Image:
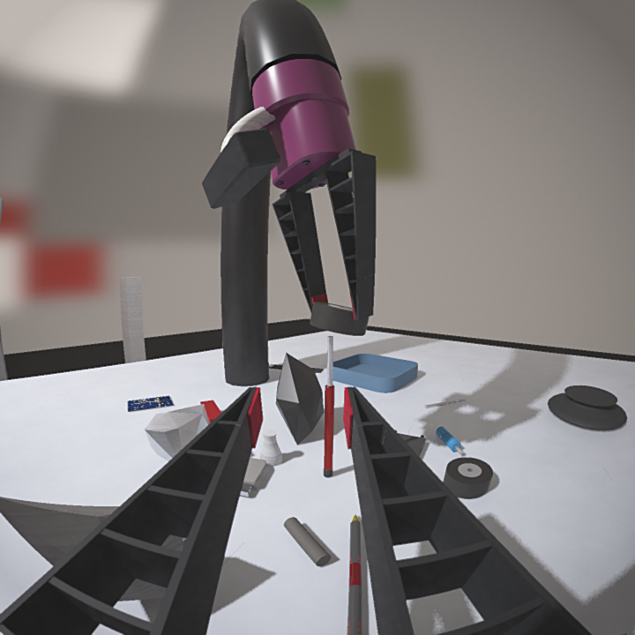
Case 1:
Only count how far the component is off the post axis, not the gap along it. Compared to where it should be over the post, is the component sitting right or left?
right
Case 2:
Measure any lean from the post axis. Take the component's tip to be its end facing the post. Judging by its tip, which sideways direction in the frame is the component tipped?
Left
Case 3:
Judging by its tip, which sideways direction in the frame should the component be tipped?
Right
